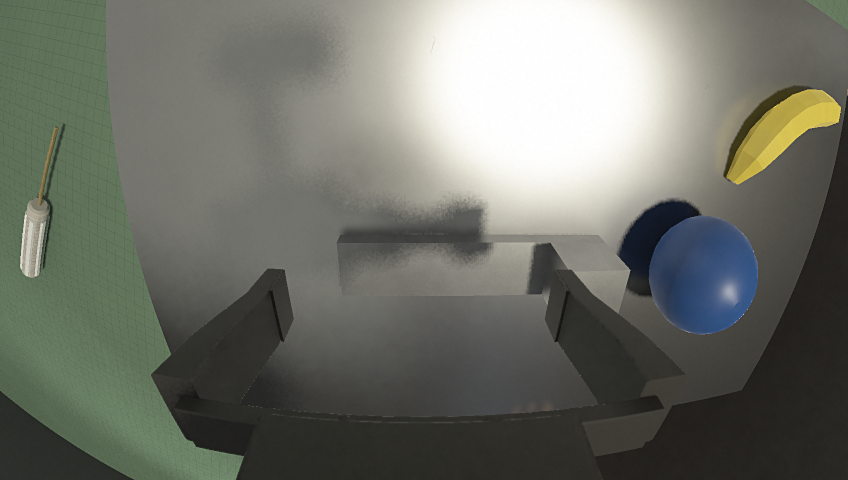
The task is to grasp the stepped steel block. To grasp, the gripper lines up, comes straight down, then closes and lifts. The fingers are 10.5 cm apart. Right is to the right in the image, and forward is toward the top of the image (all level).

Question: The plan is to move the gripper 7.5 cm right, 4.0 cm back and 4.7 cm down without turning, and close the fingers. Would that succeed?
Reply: Yes.

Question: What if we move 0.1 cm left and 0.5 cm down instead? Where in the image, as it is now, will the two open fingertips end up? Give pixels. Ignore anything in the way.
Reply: [290, 288] and [544, 289]

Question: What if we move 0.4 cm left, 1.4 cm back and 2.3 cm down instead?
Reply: [299, 293] and [521, 294]
